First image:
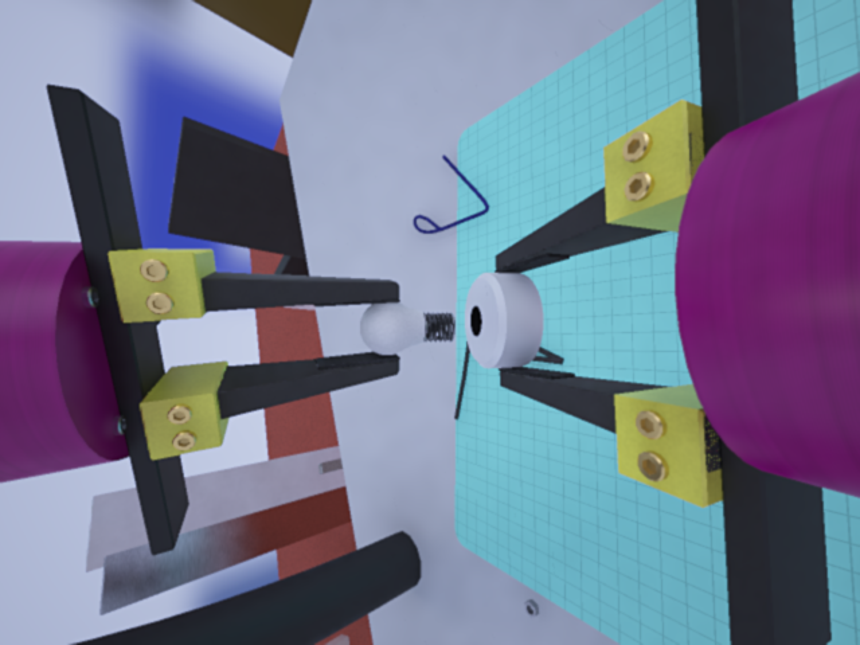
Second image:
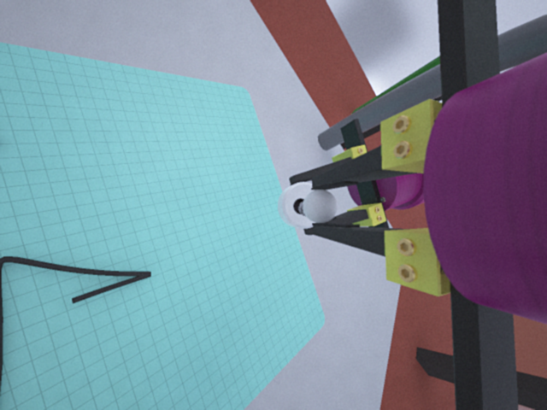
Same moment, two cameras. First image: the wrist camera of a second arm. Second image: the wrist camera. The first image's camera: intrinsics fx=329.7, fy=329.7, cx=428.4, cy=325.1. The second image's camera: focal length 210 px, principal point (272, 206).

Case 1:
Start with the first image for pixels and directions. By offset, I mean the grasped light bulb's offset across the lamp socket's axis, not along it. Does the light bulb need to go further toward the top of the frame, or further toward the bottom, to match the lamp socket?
Further toward the top
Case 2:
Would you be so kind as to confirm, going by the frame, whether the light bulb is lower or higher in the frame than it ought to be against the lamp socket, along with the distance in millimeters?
Lower, 2.2 mm
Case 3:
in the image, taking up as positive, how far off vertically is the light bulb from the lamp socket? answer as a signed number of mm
-2.2 mm
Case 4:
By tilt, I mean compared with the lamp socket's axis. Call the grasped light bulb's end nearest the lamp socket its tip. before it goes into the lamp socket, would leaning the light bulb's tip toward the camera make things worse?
yes
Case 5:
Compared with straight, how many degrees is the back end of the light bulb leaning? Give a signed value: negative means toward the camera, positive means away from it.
+2.4°
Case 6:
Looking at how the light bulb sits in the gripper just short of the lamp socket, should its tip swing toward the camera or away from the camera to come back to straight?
Its tip should swing 2.4° away from the camera.
